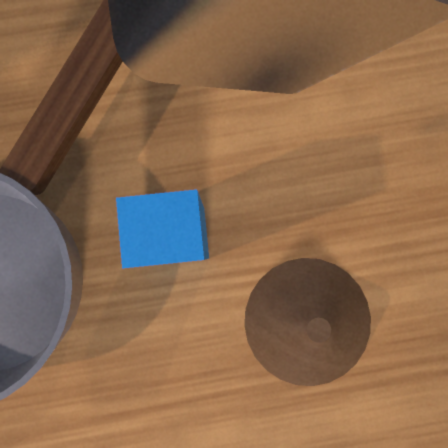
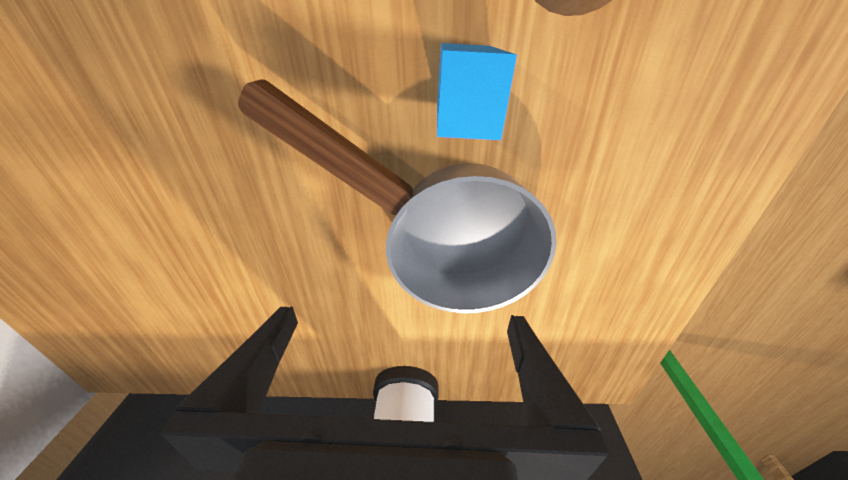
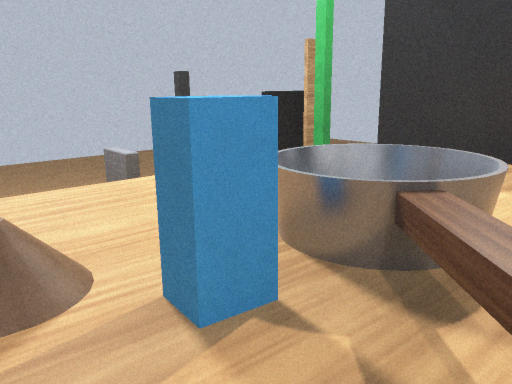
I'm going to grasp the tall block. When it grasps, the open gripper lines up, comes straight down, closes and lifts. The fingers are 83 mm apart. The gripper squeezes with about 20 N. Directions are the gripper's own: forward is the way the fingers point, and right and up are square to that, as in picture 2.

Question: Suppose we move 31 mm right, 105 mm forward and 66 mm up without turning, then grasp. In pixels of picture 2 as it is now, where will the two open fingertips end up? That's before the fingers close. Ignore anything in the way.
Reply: (397, 88) and (549, 92)

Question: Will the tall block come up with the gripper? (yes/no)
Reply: yes
